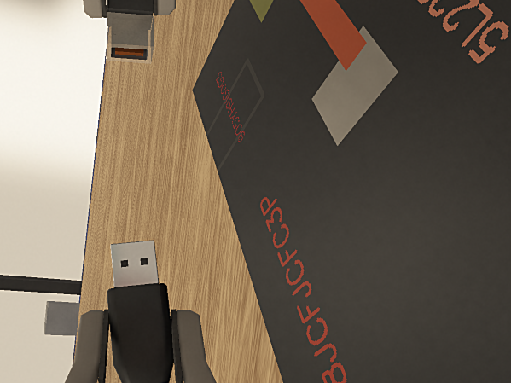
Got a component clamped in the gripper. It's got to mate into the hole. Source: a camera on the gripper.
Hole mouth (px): [129, 53]
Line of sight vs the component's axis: 80°
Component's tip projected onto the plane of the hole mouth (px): [132, 37]
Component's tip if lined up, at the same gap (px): [129, 251]

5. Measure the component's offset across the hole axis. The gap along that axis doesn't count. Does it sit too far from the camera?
No.

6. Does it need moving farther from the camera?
Yes.

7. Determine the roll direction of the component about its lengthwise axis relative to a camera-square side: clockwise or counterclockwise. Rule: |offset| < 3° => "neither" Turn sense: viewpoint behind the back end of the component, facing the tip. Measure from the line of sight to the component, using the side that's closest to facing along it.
neither

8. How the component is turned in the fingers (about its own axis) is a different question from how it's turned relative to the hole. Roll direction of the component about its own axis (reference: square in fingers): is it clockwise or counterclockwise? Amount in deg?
1° clockwise

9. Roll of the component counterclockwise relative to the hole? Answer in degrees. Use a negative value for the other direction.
6

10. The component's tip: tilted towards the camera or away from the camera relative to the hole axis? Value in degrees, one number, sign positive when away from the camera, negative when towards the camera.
-10

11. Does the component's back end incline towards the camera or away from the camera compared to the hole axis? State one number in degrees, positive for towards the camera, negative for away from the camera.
-10

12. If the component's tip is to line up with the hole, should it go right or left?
Left

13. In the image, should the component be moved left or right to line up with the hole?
Left

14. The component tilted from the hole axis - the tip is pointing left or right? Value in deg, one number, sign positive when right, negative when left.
-6

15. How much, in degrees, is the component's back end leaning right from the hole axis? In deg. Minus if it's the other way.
6
